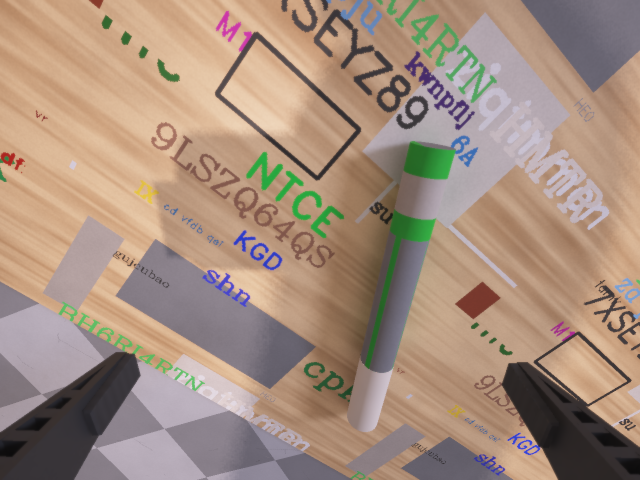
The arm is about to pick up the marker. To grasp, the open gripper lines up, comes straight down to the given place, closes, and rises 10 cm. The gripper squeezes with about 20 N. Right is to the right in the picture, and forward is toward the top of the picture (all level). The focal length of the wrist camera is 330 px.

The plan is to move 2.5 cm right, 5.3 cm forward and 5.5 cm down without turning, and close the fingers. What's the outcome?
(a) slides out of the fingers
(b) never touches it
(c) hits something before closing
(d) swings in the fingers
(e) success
e
